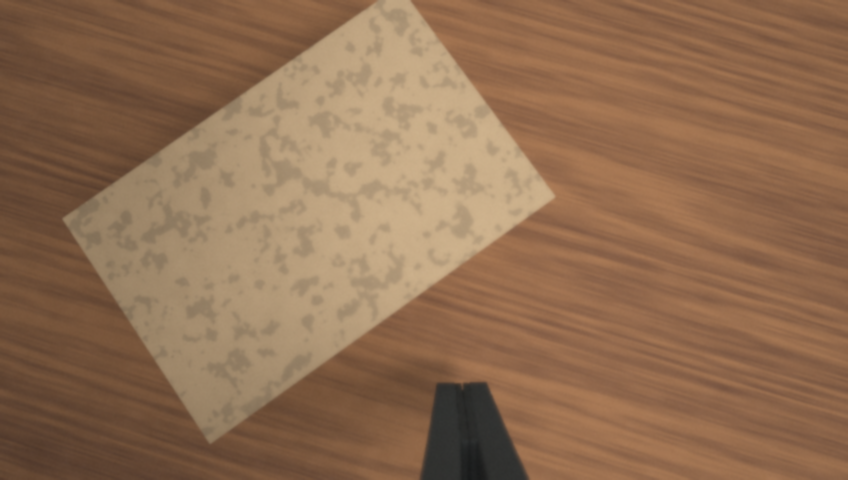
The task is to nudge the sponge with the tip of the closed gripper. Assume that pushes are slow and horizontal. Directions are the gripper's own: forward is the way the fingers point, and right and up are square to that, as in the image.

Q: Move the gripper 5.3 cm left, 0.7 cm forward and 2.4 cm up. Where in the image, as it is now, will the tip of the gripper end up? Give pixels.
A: (235, 309)

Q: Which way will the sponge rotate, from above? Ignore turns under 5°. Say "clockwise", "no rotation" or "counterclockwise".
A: clockwise

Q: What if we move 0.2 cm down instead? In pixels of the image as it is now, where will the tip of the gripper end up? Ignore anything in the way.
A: (462, 418)

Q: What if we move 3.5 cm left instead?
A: (314, 413)
